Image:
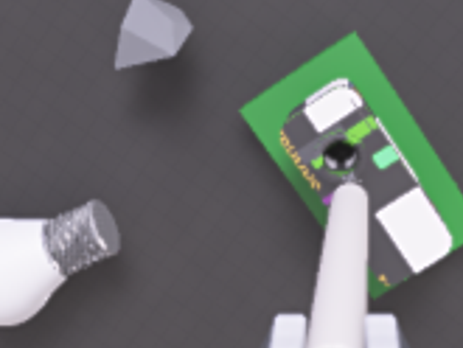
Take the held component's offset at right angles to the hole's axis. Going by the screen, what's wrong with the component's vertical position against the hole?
It's low

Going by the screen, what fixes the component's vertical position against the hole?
Bring it higher

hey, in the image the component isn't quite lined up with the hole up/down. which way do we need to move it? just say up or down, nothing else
up

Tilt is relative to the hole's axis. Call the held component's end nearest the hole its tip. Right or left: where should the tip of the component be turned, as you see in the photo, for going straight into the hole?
left

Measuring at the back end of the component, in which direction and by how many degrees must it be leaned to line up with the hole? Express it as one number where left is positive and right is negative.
-2°

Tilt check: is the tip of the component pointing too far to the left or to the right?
right

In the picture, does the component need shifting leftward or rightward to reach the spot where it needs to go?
It needs shifting leftward.
